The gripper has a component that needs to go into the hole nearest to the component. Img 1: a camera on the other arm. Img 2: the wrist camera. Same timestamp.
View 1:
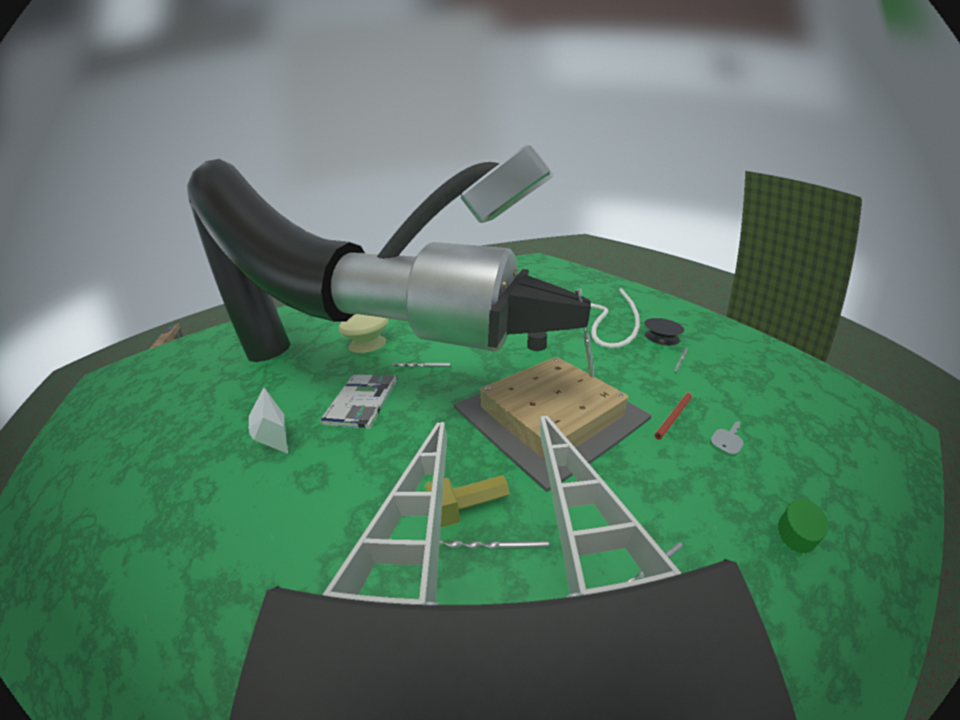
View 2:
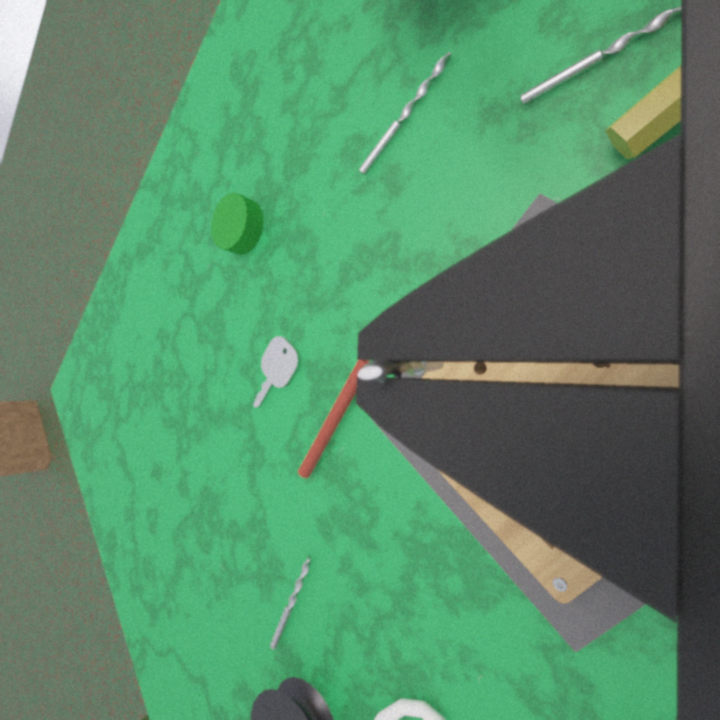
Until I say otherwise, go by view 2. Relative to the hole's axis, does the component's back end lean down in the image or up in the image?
Down
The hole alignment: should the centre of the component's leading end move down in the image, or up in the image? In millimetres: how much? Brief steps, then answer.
Leading end at (437, 363), hole at (479, 368)
Gap along the axis ≈ 29.8 mm
Pushed straight in, it lands at (468, 366)
Its miss has a component of 1.1 px up in the image
Scale that way ≈ 2.57 px/mm
Offset = 1.1 / 2.57 = 0.4 mm
Answer: Down, 0.4 mm
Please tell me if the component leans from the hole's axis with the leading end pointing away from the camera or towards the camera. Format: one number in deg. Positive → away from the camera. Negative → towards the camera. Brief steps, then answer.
If it were straight, the component would be seen about 24° from end-on
It's seen about 10° from end-on
Its back end leans 24 - 10 = 14° towards the camera, so its leading end points away from the camera
Answer: 14
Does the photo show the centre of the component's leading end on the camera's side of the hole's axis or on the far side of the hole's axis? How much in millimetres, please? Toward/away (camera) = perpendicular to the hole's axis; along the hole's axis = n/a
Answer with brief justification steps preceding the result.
View 2: leading end at (437, 363), hole at (479, 368)
View 1: leading end at (592, 376), hole at (582, 407)
Let g be the gap along the axis, d the offset away from view 2's camera, and s the offset downward in view 2
s ≈ -0.4 mm
In view 2 it looks 13.5 mm out along the axis: 0.31 g + 0.95 d = 13.5
In view 1 it looks 23.8 mm out along the axis: 0.81 g - 0.03 d + 0.58 s = 23.8
Solving: g = 29.8 mm, d = 4.5 mm
Answer: Far side, 4.5 mm
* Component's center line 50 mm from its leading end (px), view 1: (582, 311)
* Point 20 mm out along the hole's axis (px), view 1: (585, 386)
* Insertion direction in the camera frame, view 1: [0.05, 0.88, 0.48]
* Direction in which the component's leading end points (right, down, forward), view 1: [0.25, 0.90, 0.35]
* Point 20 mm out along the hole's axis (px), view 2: (461, 366)
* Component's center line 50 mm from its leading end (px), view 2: (394, 369)
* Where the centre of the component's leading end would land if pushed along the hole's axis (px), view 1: (588, 408)
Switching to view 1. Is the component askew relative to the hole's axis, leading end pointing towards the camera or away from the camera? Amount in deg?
Towards, 3°
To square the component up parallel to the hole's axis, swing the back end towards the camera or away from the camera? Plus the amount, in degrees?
Towards, 3°
